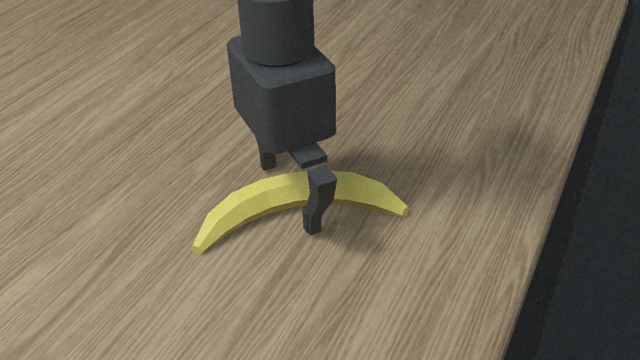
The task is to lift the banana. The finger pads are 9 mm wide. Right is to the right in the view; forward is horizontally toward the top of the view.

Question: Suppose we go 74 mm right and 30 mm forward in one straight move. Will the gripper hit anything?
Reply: Yes.
